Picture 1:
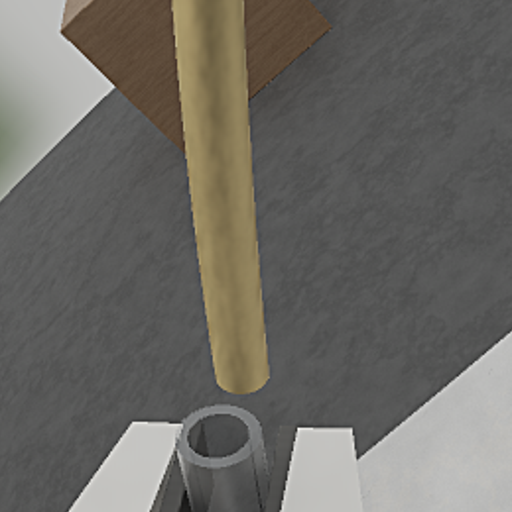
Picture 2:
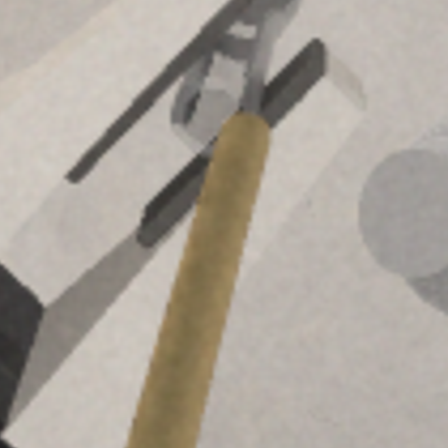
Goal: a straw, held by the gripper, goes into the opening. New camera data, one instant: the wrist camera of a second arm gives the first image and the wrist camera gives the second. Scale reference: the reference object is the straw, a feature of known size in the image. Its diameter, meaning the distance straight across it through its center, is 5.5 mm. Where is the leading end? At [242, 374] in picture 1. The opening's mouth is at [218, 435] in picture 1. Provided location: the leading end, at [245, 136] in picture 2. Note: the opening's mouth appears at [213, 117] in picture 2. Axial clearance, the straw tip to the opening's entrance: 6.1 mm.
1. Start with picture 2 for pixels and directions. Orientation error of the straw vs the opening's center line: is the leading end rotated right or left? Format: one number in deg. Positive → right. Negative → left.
0

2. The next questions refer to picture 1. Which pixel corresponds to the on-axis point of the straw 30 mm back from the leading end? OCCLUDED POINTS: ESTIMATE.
[215, 117]

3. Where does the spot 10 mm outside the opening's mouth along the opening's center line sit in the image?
[204, 362]

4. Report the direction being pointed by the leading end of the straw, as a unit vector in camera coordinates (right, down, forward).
[-0.08, 0.80, 0.59]

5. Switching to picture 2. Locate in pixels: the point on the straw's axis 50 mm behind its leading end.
[176, 387]

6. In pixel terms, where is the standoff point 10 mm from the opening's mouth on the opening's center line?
[203, 149]

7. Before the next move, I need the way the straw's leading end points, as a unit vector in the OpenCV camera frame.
[0.00, -0.60, 0.80]

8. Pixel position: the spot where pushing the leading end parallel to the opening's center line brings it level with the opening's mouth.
[250, 116]

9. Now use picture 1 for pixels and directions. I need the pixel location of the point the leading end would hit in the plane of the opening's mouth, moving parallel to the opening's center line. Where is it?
[248, 417]

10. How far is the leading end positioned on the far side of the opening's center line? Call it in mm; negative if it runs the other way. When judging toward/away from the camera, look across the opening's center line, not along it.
2.0
